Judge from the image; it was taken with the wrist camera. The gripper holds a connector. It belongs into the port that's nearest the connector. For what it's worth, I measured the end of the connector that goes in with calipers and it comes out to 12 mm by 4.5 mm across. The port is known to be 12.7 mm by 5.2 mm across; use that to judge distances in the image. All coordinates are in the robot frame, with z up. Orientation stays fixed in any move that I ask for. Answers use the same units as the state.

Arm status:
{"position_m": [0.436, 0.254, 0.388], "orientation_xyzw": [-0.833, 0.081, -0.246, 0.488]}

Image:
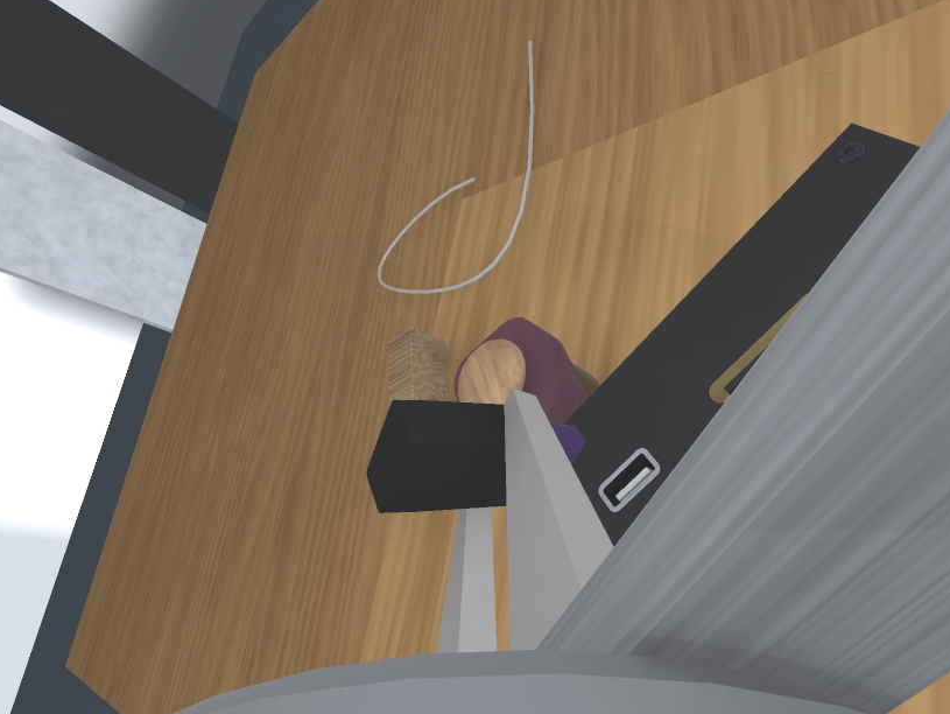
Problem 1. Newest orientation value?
[-0.833, 0.081, -0.246, 0.488]
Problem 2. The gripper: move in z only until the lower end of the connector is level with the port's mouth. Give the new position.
[0.436, 0.254, 0.364]
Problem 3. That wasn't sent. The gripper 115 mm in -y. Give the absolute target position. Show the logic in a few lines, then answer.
Now at [0.436, 0.254, 0.388]
Move by [0.000, -0.115, 0.000]
x: 0.436 + 0.000 = 0.436
y: 0.254 - 0.115 = 0.139
z: 0.388 + 0.000 = 0.388
=> [0.436, 0.139, 0.388]
